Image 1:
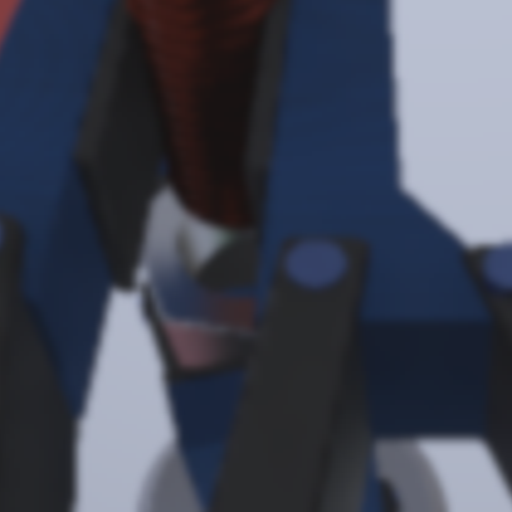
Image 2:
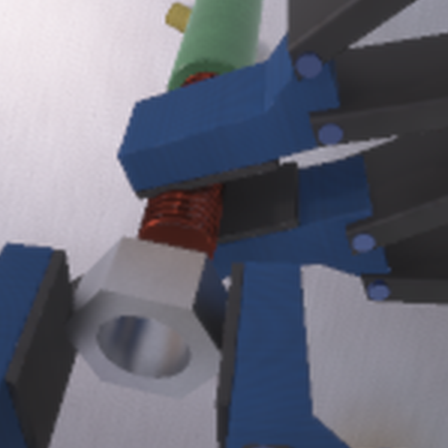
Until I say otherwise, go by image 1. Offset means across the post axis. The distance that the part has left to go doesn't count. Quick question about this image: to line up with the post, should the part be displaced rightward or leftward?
It should be displaced rightward.
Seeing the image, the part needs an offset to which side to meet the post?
The right
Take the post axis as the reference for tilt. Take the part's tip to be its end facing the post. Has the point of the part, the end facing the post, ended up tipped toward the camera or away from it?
Toward the camera
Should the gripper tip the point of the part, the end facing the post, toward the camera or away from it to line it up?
Away from it
